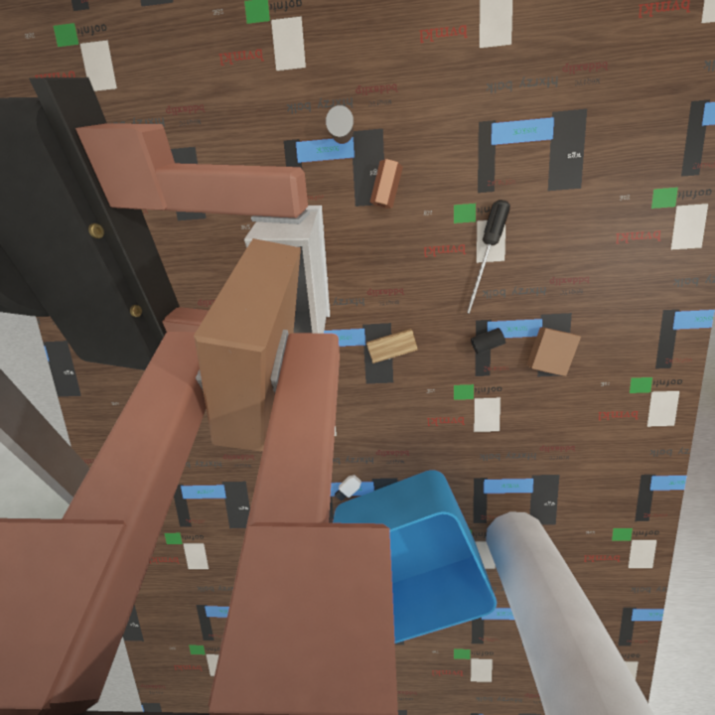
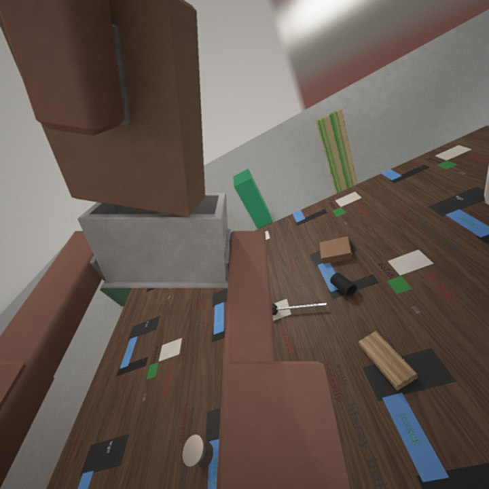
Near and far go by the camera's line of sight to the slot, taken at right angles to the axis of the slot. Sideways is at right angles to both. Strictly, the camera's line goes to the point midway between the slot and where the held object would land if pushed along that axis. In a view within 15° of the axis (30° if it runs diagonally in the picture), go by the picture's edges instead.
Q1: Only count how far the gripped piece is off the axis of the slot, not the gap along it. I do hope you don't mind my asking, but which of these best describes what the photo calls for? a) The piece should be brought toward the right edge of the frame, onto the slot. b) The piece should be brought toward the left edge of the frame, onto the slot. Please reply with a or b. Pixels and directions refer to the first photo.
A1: a
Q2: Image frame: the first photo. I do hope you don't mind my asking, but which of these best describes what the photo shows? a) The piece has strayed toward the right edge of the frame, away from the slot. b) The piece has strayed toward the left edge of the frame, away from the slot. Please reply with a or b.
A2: b
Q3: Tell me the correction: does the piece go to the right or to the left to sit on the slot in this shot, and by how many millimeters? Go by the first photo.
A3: To the right, 4.2 millimeters
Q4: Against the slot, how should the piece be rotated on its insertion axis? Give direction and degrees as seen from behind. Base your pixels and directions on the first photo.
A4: Anticlockwise 12°
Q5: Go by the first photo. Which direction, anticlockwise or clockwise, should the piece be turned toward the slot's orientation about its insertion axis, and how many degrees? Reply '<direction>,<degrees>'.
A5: anticlockwise,12
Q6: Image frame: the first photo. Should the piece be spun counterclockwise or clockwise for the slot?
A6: Counterclockwise
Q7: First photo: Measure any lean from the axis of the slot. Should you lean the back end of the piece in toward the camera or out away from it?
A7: toward
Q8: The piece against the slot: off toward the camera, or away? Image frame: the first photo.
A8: toward the camera
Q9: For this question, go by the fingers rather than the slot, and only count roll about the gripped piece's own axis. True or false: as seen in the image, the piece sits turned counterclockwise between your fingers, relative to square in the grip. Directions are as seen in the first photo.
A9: False
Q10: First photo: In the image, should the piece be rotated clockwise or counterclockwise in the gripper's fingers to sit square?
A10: counterclockwise
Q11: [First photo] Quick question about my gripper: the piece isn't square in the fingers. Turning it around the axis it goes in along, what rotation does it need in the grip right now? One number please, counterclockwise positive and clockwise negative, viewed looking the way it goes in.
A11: 11°
